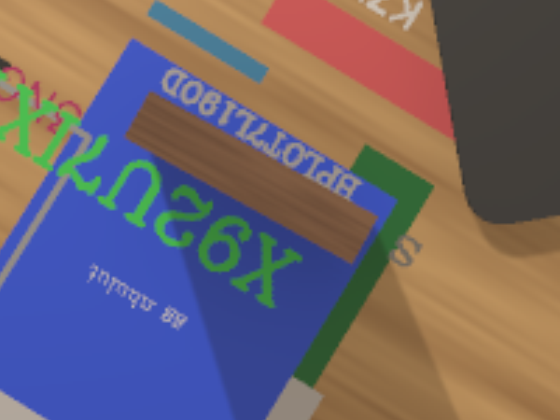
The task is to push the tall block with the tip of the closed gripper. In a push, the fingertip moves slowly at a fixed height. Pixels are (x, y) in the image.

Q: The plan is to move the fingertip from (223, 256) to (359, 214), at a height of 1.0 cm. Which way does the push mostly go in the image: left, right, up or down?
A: right

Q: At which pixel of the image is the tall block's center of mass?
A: (256, 181)

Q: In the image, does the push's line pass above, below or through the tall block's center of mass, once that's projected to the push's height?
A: Below it

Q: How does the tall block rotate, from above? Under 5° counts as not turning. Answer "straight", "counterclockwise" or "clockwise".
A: counterclockwise
